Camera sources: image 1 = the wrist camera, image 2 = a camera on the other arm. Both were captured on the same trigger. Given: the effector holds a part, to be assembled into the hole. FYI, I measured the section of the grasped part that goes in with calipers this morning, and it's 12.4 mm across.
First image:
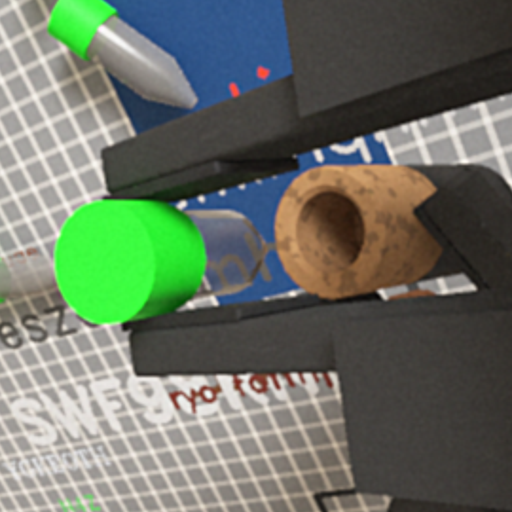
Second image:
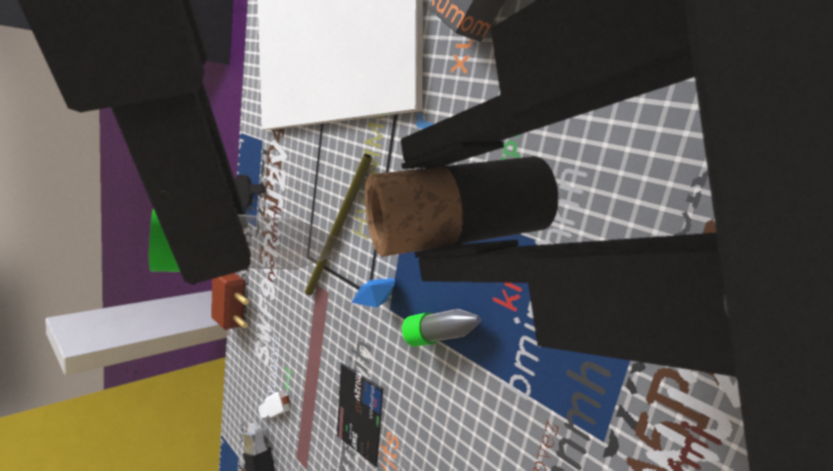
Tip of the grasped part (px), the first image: (258, 249)
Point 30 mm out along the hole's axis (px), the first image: (198, 246)
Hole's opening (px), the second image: (374, 215)
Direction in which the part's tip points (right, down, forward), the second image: [0.92, 0.06, 0.40]

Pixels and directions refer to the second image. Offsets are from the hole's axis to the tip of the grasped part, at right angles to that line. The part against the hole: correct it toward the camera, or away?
toward the camera

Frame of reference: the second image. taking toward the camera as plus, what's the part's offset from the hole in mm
-2 mm
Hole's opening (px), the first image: (325, 232)
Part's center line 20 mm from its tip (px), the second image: (259, 242)
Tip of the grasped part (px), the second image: (341, 246)

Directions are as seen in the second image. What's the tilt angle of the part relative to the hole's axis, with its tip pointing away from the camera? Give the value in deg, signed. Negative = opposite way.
6

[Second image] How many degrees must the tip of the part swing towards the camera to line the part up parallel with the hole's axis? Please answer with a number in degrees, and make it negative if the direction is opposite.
6
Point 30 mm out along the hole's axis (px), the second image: (251, 233)
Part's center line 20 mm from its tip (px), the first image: (194, 254)

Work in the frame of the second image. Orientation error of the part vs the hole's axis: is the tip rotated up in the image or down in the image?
Down

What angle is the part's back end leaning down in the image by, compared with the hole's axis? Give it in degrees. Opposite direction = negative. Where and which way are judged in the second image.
-12
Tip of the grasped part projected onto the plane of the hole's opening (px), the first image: (293, 245)

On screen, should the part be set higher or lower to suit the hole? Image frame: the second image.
higher

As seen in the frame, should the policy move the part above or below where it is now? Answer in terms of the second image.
Above
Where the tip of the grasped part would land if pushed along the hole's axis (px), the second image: (376, 241)
